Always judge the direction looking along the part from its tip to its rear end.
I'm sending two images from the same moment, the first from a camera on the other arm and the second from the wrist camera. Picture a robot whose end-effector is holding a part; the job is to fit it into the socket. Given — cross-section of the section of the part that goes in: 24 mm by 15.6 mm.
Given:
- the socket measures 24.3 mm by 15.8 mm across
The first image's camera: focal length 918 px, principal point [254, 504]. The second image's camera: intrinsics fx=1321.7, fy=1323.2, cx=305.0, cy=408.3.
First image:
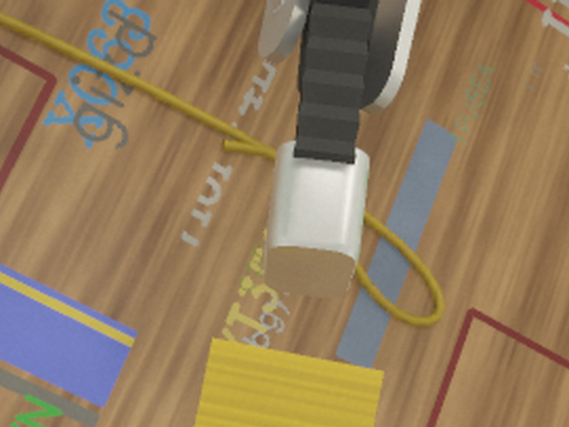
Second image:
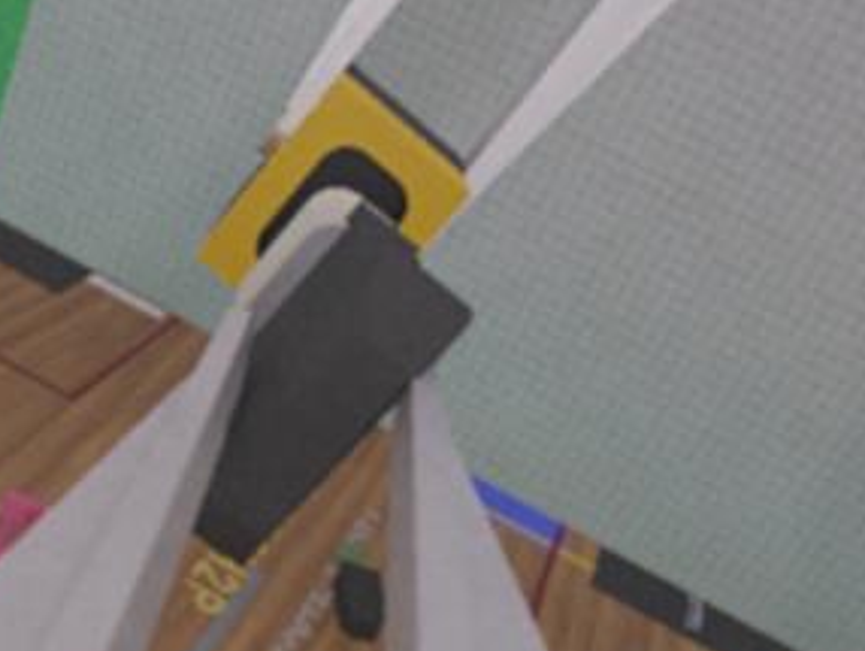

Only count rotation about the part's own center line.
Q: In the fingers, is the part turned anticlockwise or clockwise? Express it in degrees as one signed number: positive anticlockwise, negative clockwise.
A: 29.2

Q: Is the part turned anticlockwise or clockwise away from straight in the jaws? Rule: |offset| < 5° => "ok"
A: anticlockwise
